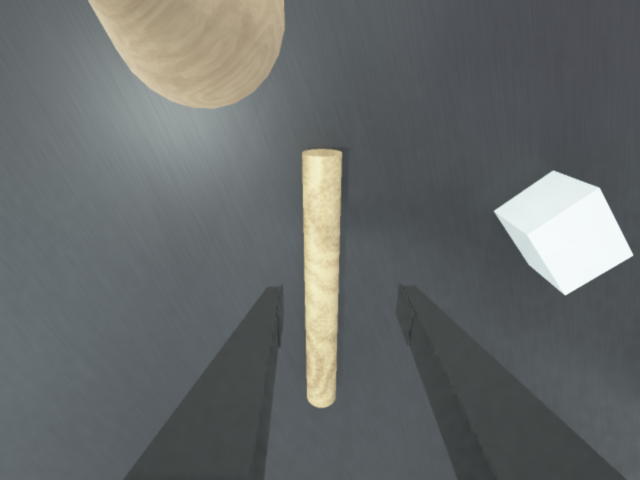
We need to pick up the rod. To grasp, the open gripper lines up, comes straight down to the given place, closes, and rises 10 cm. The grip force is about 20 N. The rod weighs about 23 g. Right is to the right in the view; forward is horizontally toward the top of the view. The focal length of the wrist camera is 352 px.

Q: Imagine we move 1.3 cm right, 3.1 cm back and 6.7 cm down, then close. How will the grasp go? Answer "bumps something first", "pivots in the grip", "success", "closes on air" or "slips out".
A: bumps something first
